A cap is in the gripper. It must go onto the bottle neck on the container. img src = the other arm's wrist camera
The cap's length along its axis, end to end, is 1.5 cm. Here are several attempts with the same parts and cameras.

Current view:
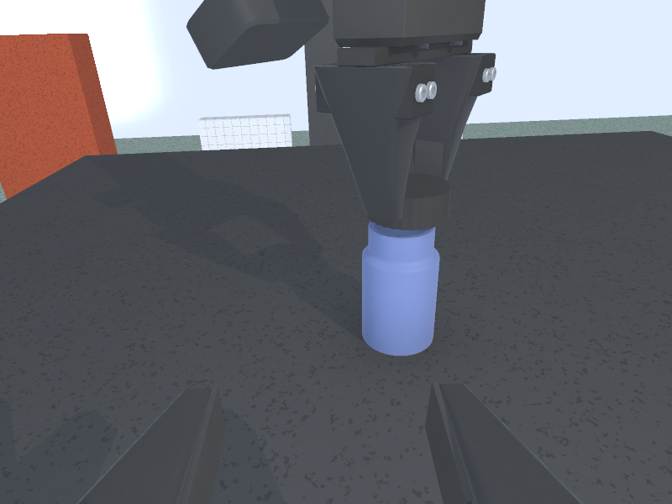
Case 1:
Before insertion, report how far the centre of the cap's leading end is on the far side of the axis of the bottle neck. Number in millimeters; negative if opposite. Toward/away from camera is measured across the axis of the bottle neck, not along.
-1.0

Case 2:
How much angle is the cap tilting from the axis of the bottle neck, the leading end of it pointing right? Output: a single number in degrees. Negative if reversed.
0
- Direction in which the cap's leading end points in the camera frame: [0.03, 0.90, 0.44]

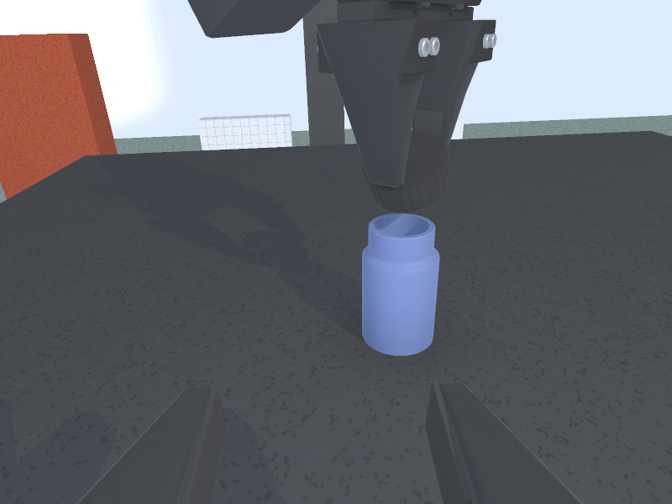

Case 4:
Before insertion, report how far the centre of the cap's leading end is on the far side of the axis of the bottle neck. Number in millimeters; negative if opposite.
5.9

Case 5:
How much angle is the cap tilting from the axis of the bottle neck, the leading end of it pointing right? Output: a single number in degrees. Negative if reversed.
13
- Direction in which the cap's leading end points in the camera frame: [0.32, 0.57, 0.76]

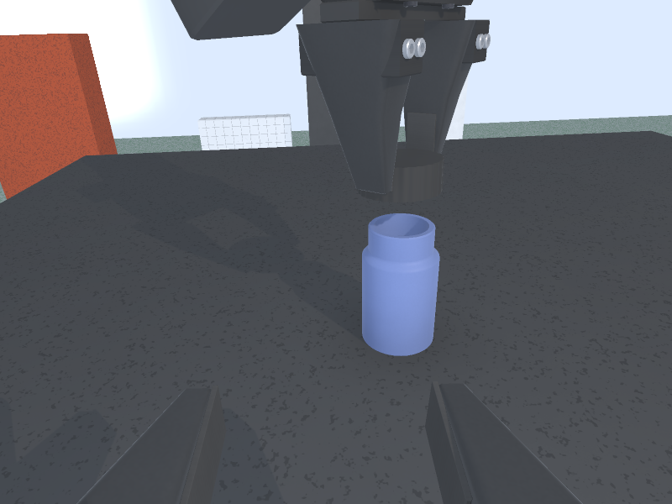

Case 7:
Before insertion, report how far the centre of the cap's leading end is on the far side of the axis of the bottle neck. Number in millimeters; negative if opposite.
-4.6

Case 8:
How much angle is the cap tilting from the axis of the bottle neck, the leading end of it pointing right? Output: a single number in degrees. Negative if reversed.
1
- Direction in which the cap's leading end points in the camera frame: [0.04, 0.91, 0.41]

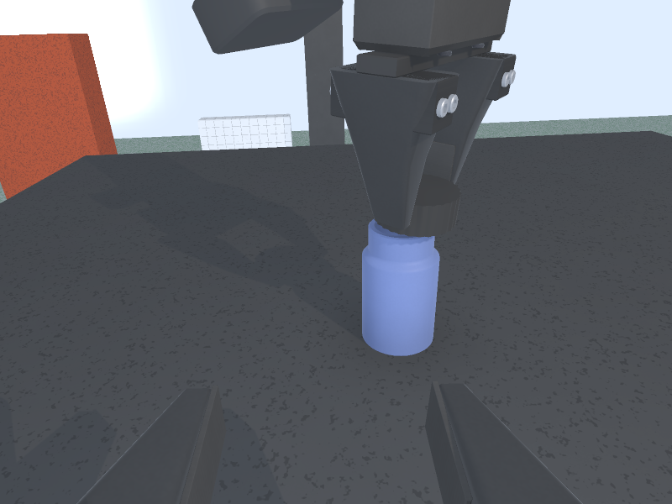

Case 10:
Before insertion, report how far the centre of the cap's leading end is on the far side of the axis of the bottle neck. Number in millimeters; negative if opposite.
-4.2

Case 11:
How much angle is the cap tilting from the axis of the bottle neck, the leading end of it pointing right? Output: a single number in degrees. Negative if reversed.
-4
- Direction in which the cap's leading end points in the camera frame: [-0.02, 0.86, 0.51]

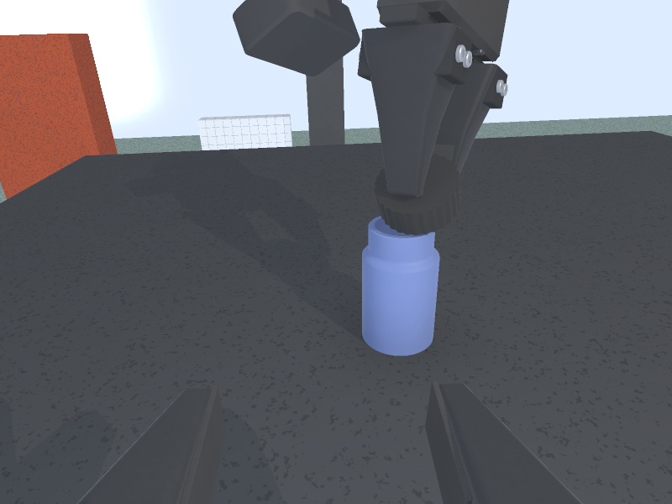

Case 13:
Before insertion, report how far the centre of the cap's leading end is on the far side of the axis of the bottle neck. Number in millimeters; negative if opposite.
2.8

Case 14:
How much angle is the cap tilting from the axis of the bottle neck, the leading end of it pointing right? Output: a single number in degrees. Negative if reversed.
9
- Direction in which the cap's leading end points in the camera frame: [0.26, 0.59, 0.76]

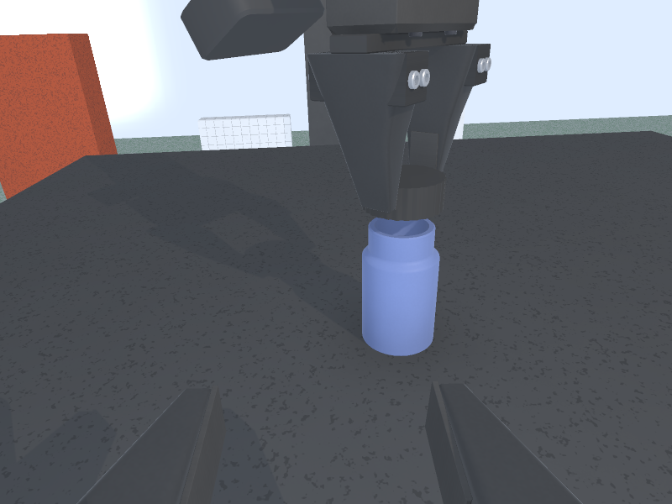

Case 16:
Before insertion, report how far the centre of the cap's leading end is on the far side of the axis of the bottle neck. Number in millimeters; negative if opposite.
0.0

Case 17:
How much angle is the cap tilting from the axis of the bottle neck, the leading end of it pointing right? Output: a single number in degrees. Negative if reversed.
0
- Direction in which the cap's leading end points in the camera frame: [0.03, 0.90, 0.44]

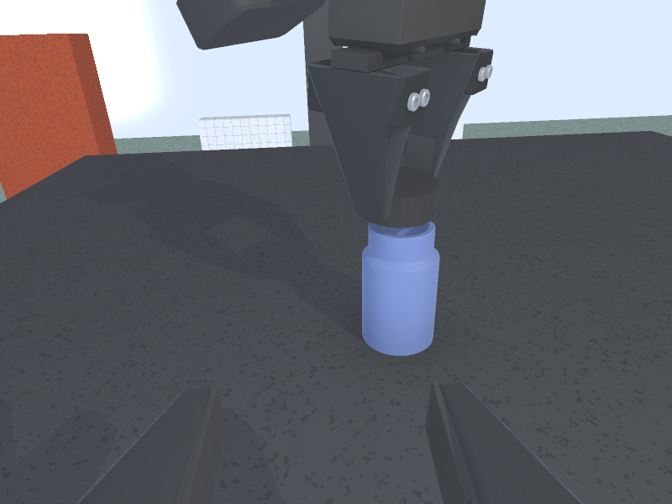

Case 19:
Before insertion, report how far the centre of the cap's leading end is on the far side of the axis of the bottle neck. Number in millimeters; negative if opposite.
1.5

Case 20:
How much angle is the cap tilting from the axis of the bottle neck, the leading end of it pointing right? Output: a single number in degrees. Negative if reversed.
-3
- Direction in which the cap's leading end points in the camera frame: [-0.02, 0.85, 0.52]

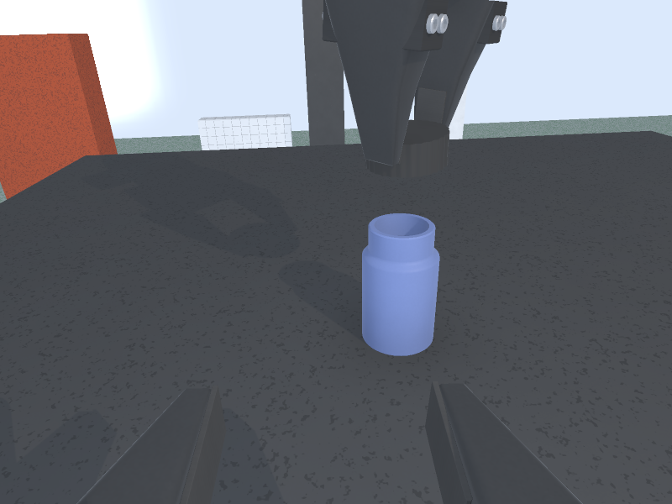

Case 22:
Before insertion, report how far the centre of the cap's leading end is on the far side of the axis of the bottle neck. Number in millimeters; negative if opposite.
8.2

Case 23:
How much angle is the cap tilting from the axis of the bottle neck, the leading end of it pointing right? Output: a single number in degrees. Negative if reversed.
3
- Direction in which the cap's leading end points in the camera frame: [0.09, 0.85, 0.51]
